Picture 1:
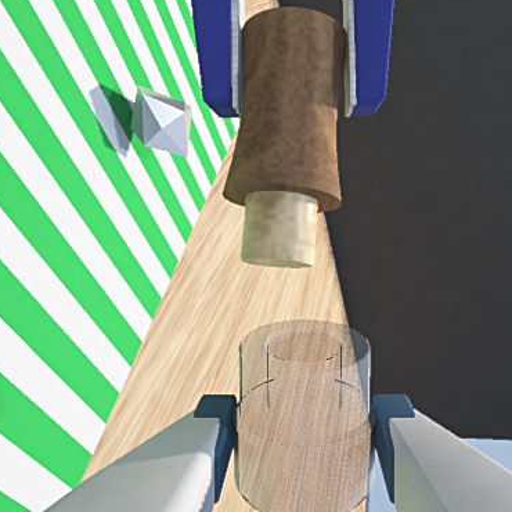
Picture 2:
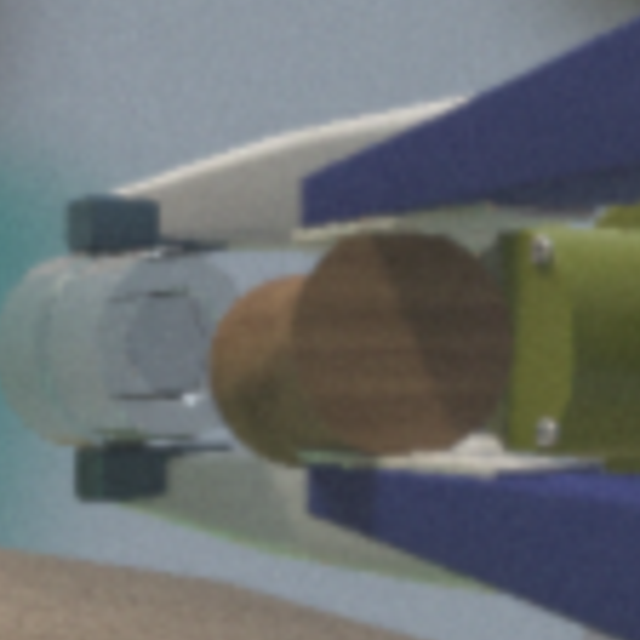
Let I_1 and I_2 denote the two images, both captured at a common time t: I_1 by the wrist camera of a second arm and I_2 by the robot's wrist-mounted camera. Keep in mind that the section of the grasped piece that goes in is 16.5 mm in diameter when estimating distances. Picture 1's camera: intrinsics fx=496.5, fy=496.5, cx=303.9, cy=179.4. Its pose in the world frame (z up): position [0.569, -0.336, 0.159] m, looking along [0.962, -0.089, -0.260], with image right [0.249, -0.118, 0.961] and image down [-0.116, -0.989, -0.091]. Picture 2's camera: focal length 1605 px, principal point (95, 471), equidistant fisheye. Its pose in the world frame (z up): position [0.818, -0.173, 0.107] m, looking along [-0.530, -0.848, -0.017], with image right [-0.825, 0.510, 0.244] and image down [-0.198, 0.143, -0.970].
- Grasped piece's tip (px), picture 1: (276, 263)
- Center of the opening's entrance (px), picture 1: (304, 343)
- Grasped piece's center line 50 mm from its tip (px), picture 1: (293, 63)
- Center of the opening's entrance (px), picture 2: (178, 344)
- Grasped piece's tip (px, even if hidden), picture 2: (275, 379)
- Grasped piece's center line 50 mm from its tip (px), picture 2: (386, 346)
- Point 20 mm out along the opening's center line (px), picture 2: (254, 338)
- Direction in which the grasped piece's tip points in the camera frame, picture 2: [-0.16, 0.02, 0.99]
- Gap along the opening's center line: 20.0 mm
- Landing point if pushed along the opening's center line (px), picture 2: (198, 382)
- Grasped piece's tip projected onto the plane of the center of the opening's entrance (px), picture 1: (277, 350)
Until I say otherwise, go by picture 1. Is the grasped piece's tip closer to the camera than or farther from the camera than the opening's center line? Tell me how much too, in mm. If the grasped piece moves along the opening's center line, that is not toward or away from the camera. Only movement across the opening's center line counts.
Closer, 3.5 mm
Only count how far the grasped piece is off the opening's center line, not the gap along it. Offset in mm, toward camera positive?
3.5 mm
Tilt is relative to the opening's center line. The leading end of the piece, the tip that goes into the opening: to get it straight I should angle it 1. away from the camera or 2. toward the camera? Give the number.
1
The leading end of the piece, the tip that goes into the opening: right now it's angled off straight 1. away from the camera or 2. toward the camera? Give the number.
2
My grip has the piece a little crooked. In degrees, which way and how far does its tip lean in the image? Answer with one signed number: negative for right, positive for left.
4.5°
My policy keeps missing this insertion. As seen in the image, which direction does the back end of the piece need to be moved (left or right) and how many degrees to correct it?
Left, 4.5 degrees
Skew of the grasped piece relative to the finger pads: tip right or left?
Left
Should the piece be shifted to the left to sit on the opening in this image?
No
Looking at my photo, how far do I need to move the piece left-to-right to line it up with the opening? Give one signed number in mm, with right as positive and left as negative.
+6.3 mm
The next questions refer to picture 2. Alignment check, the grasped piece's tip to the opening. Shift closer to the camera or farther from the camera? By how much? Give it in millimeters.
Closer, 3.5 mm
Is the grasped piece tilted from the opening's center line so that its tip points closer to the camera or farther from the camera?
Farther
